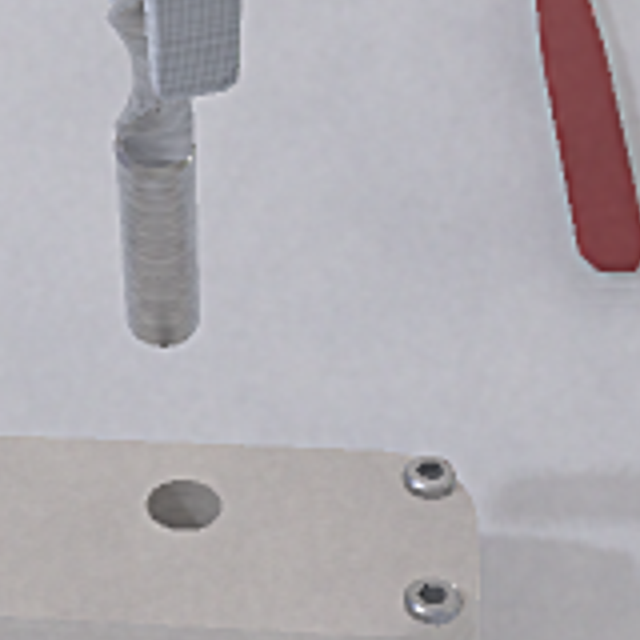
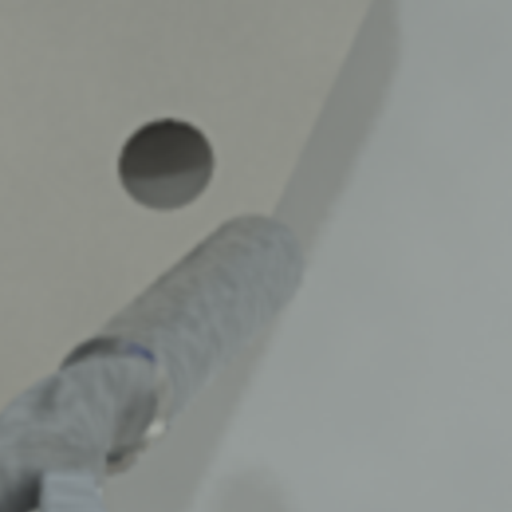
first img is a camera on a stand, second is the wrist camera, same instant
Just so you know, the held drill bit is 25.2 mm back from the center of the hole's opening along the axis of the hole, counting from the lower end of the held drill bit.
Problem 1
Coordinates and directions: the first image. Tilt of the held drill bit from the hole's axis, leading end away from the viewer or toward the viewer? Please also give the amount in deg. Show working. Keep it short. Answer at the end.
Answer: If it were straight, the held drill bit would be seen about 50° from end-on
It's seen about 28° from end-on
Its back end leans 50 - 28 = 22° toward the viewer, so its leading end points away from the viewer
Final answer: Away, 22 degrees

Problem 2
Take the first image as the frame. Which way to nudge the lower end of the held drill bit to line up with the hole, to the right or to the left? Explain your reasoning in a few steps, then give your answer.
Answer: Leading end at (163, 318), hole at (184, 505)
Gap along the axis ≈ 25.2 mm
Pushed straight in, it lands at (168, 473)
Its miss has a component of 14.9 px to the left
Scale that way ≈ 8.19 px/mm
Offset = 14.9 / 8.19 = 1.8 mm
Final answer: Right

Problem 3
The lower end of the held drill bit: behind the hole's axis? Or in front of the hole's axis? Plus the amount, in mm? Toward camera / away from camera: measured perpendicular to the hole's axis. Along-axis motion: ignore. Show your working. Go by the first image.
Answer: The first image: leading end at (163, 318), hole at (184, 505)
The second image: leading end at (256, 262), hole at (166, 165)
Let g be the gap along the axis, d the offset away from the first image's camera, and s the offset to the right in the first image
s ≈ -1.8 mm
In the first image it looks 22.5 mm out along the axis: 0.74 g + 0.68 d = 22.5
In the second image it looks 6.0 mm across the axis (right is positive): 0.86 d - 0.51 s = 6.0
Solving: g = 25.0 mm, d = 5.9 mm
Final answer: Behind, 5.9 mm
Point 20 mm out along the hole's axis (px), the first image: (180, 382)
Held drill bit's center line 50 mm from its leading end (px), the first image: (152, 102)
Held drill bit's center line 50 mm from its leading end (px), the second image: (71, 434)
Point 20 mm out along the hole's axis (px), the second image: (181, 240)
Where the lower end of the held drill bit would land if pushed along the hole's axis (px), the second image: (229, 164)

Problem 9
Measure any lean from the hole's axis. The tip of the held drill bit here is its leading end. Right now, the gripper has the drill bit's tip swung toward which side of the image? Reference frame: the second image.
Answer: Right

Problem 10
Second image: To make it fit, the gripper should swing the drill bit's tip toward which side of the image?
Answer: Left
